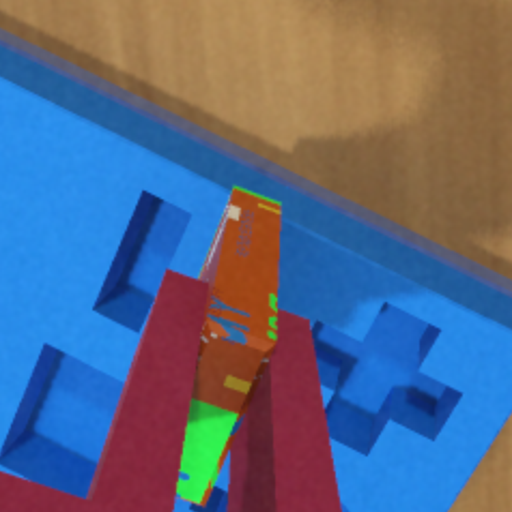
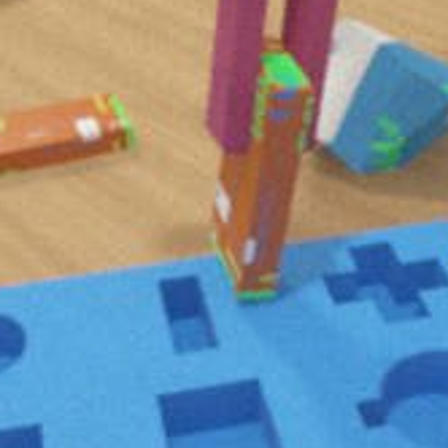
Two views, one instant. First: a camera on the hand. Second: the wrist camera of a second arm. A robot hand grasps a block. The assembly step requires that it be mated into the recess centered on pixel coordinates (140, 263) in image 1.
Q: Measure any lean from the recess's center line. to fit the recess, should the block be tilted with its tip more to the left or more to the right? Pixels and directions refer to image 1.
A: right
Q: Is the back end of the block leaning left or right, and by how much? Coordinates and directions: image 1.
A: Right, 9°
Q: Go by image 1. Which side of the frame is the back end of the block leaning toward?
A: Right
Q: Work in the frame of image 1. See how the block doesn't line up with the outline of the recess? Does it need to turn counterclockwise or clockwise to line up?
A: clockwise
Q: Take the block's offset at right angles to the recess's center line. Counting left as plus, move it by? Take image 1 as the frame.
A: 18 mm
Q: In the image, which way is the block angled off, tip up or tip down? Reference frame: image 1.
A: Tip up
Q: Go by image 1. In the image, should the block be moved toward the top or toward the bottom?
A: Bottom
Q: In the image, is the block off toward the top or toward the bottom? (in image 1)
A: Top
